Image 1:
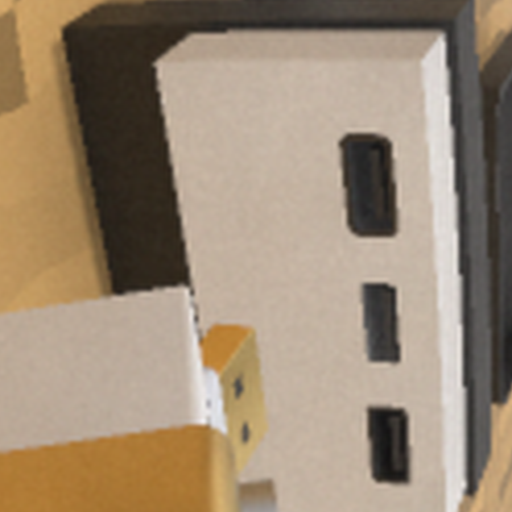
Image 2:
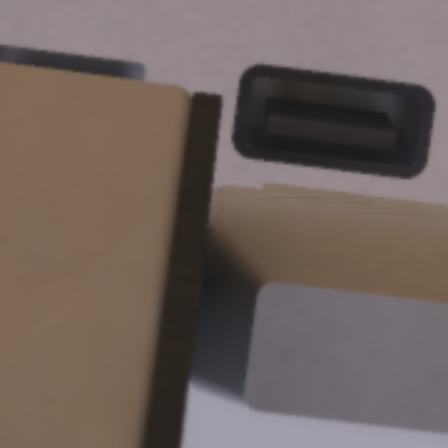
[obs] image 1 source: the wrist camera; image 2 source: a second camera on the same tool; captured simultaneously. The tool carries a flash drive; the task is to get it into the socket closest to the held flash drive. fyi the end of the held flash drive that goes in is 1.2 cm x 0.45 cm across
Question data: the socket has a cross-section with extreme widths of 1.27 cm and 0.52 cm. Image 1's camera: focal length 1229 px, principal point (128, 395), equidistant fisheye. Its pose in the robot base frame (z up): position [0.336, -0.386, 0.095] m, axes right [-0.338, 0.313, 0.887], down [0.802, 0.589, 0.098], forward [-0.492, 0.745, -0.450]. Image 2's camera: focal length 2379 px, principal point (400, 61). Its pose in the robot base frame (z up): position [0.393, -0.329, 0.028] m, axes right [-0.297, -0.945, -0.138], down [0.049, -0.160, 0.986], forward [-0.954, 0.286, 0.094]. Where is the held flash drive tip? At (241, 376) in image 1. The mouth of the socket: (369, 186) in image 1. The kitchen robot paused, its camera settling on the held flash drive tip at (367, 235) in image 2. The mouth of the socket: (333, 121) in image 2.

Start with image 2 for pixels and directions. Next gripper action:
It's lined up and straight, so push it straight in.
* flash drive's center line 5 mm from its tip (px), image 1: (223, 403)
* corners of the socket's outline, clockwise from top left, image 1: (345, 140), (384, 141), (392, 231), (354, 229)
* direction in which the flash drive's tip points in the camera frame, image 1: [0.43, -0.53, 0.73]
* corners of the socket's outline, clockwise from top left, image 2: (252, 75), (423, 98), (414, 167), (243, 145)
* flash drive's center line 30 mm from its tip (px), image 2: (407, 361)
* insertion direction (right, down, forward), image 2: [-0.07, -0.10, 0.99]
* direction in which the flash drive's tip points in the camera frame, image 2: [-0.07, -0.10, 0.99]
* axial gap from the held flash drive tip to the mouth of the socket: 47 mm
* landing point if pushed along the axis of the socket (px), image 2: (333, 123)
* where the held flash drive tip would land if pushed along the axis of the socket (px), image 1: (370, 186)
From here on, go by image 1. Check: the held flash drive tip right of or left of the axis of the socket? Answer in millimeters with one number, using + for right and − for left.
0
